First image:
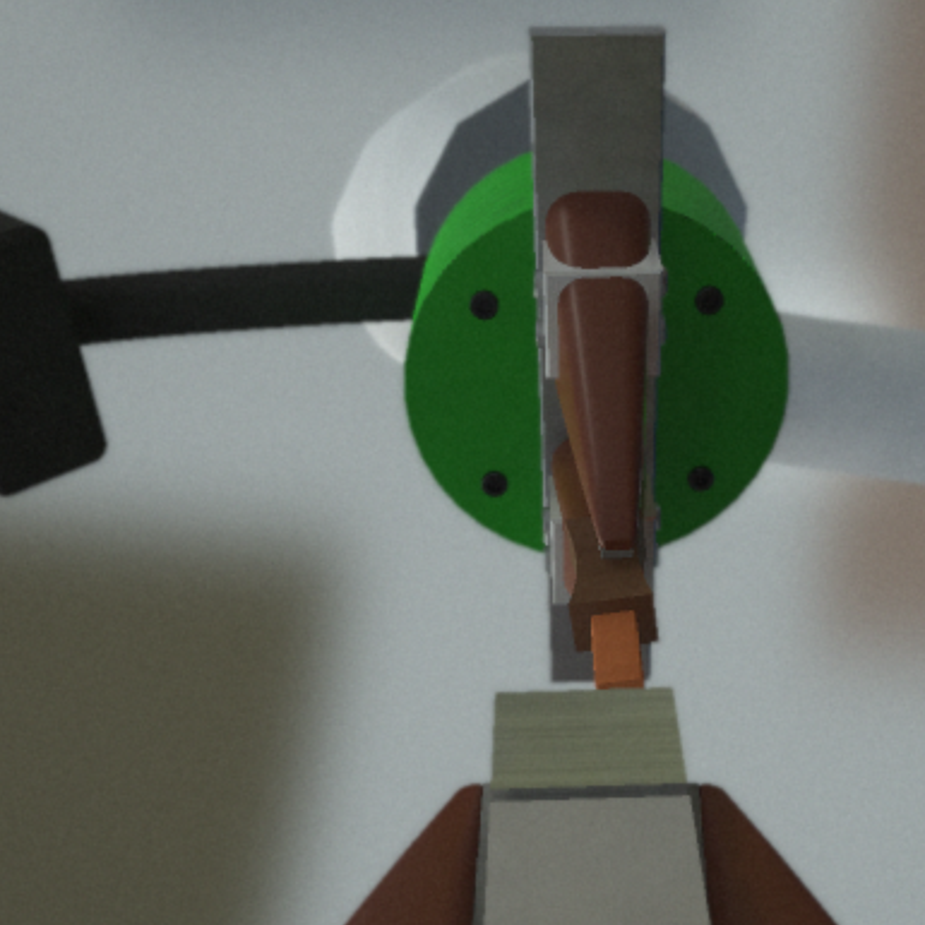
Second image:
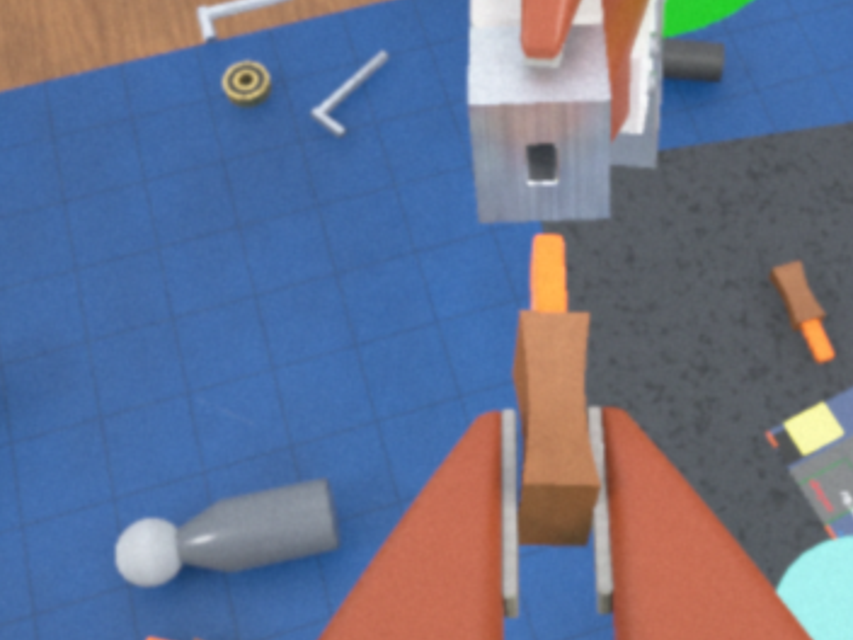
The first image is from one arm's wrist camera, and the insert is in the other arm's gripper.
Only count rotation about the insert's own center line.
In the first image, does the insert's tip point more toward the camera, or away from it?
toward
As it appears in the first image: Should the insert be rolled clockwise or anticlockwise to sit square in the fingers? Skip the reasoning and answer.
clockwise
